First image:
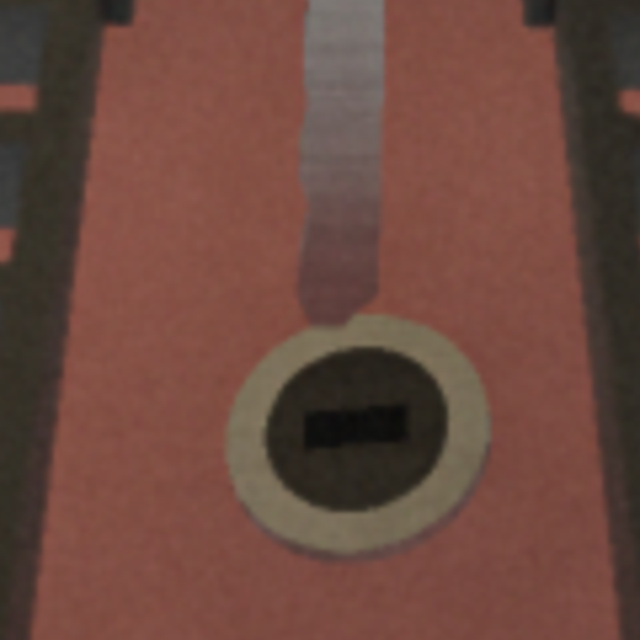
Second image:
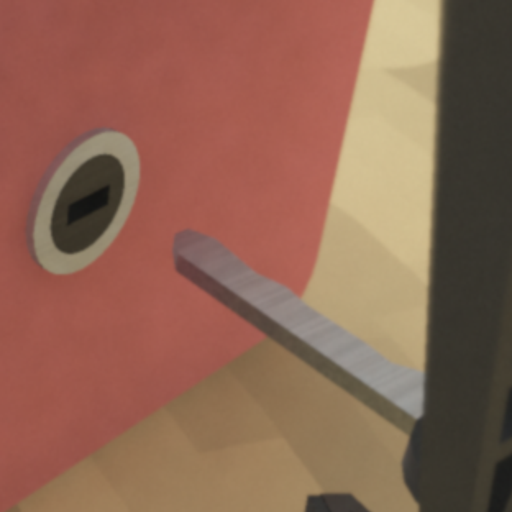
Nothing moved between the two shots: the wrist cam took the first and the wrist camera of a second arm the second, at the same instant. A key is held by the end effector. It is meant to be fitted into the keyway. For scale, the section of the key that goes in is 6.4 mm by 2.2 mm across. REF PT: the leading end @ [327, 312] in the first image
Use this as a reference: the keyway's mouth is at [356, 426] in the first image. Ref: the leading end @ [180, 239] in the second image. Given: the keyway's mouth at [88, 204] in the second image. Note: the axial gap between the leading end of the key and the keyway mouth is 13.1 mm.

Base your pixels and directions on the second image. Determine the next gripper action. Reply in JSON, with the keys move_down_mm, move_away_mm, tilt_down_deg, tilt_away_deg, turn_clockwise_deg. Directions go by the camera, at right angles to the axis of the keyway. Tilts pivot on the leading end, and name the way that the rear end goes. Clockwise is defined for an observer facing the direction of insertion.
{"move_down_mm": 1.2, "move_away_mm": 0.9, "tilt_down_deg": -6, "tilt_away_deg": 7, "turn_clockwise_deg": 0}

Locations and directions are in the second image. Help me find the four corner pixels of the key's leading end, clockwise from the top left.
[174, 233], [188, 228], [185, 245], [172, 251]

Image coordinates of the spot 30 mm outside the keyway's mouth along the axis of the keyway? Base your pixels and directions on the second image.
[313, 321]

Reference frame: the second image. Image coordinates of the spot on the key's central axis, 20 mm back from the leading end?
[322, 336]

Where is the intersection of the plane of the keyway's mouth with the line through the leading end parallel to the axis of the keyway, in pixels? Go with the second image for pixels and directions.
[89, 193]

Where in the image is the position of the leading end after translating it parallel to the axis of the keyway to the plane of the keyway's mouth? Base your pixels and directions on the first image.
[356, 447]
